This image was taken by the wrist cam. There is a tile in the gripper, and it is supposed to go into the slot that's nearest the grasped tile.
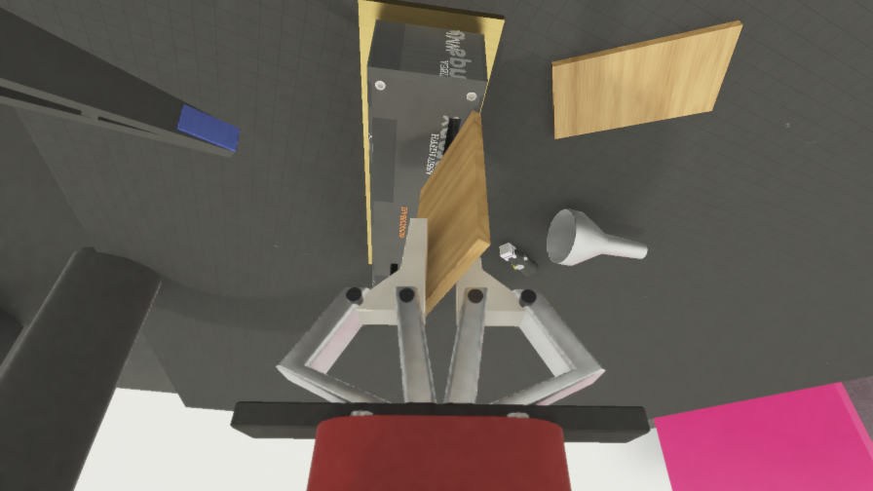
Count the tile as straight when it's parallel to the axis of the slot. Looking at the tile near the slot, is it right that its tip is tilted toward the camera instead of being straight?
No
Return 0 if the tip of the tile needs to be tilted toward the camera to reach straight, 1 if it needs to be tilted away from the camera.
0
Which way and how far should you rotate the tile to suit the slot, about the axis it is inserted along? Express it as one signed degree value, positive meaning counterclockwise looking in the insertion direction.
+22°
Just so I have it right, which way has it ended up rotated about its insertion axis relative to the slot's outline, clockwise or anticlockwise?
Clockwise
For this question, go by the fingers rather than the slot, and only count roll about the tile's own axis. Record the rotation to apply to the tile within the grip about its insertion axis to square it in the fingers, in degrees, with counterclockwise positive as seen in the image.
+29°
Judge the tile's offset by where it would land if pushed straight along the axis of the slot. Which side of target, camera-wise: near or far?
Near.
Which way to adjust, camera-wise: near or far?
Far.
